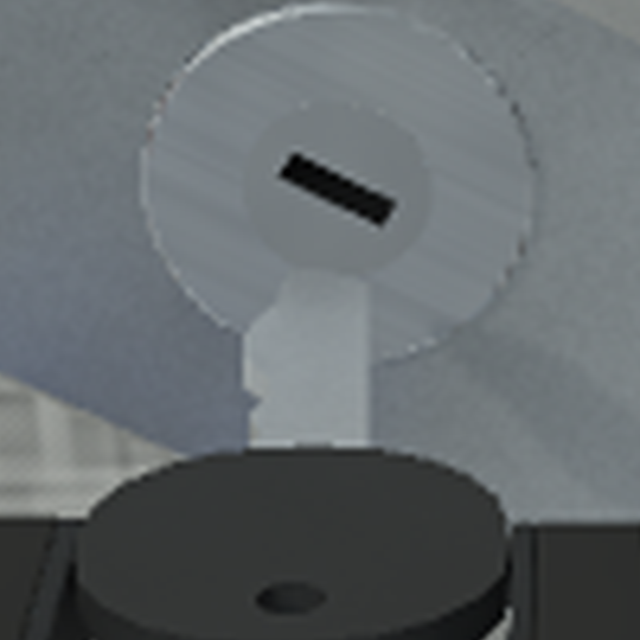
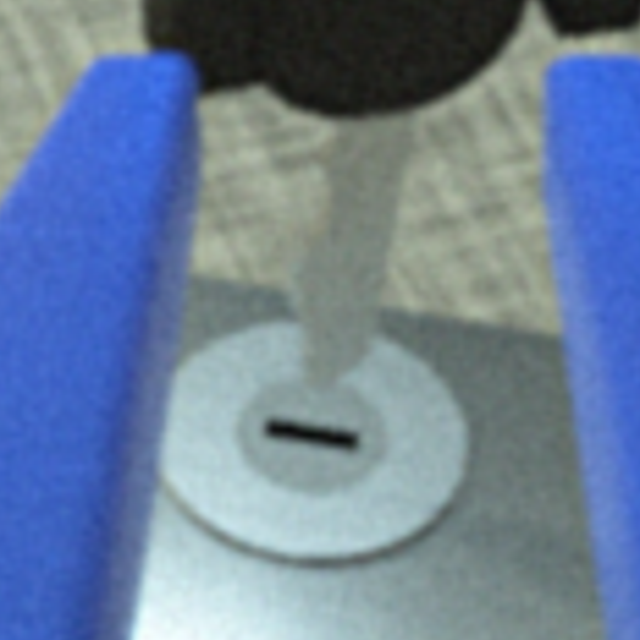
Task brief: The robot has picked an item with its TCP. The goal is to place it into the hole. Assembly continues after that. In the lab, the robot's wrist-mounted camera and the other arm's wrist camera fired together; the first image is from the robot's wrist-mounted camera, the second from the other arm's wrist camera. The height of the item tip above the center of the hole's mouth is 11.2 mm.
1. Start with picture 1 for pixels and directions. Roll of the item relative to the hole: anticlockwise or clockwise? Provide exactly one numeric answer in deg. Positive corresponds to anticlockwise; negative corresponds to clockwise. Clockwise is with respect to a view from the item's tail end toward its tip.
27
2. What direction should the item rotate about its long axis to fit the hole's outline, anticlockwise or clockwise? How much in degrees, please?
Clockwise, 27°
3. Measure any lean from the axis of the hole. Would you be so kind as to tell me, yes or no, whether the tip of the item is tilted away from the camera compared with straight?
Yes
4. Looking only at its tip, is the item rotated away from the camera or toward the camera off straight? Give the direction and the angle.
Away from the camera, 5°
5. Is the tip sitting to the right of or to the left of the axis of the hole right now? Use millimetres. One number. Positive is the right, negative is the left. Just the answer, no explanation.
-0.6
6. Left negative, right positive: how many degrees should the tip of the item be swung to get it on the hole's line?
4°
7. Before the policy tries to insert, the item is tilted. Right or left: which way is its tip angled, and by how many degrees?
Left, 4 degrees
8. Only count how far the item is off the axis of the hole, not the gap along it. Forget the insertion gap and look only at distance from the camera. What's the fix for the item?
Move it toward the camera.
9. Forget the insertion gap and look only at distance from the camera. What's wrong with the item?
Too far from the camera.
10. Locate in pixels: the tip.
(309, 283)
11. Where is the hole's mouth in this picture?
(337, 189)
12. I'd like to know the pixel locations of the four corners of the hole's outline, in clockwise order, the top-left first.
(292, 151), (397, 202), (383, 228), (277, 177)
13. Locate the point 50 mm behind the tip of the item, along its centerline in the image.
(292, 598)
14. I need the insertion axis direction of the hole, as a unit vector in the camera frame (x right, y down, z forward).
[0.01, -0.35, 0.94]
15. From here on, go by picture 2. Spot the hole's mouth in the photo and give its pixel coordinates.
(311, 435)
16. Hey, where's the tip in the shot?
(318, 378)
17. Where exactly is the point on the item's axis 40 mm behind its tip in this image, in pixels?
(378, 37)
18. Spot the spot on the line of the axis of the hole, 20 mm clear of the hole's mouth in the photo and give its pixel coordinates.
(329, 292)
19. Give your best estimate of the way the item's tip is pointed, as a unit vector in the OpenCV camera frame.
[-0.14, 0.82, 0.56]
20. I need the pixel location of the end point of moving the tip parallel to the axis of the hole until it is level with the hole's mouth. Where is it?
(308, 456)
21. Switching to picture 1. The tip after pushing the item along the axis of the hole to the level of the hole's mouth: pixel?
(323, 219)
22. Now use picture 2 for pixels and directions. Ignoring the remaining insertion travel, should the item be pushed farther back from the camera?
Yes.
